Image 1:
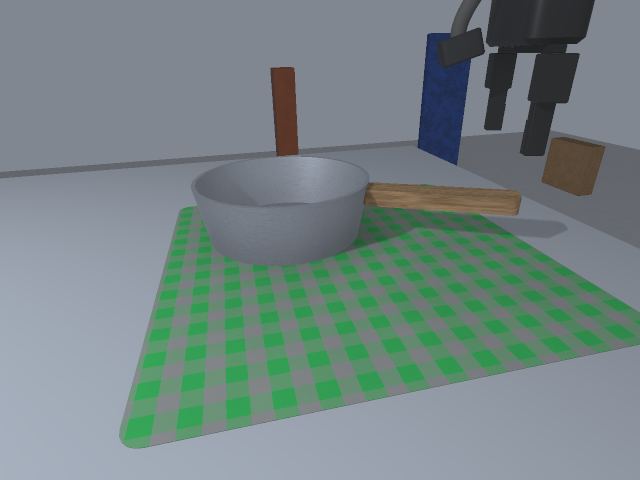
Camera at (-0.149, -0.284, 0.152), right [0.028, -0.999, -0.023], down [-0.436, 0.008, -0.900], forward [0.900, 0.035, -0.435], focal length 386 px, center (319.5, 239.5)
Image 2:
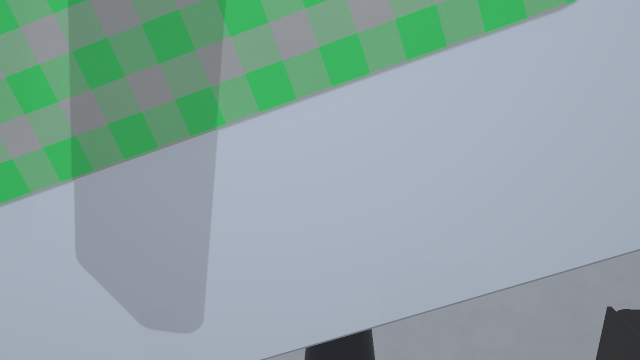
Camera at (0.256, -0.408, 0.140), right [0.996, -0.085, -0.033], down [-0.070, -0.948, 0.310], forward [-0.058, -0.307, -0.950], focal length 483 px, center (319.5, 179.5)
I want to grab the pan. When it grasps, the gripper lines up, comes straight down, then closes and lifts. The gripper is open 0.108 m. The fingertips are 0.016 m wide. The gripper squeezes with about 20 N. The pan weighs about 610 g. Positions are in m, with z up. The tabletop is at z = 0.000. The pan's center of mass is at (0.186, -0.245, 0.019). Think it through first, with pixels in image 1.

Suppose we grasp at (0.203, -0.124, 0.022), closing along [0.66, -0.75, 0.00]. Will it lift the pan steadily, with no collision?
Open fingertips: (111, 218) and (221, 192)
Their height above the table: 0.022 m
Way in: clear.
Between the pads: nothing. They close 0.003 m to the side of it.
Answer: No.
